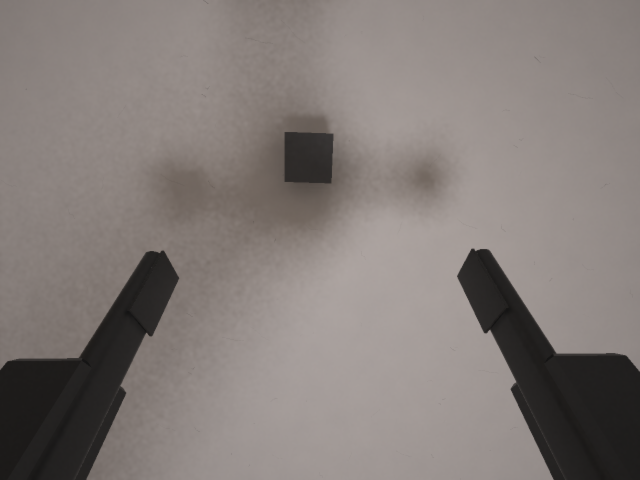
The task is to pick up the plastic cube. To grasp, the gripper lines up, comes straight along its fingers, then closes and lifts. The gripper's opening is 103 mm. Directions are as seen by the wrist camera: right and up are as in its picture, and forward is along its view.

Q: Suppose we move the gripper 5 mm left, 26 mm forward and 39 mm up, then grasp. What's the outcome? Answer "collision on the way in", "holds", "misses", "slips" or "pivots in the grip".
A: holds

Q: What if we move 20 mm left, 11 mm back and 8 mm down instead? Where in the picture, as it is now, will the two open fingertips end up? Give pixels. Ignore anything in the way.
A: (91, 293) and (418, 291)

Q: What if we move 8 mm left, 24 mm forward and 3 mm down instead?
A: (183, 267) and (416, 266)

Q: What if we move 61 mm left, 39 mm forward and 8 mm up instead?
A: (92, 241) and (299, 240)

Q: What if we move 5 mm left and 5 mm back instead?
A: (150, 264) and (457, 262)

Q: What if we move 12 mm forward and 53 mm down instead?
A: (188, 394) and (447, 392)

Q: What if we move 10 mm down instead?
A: (172, 292) and (463, 289)

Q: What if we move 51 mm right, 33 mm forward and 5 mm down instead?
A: (318, 268) and (535, 266)

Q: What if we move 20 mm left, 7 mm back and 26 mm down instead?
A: (99, 344) and (412, 341)
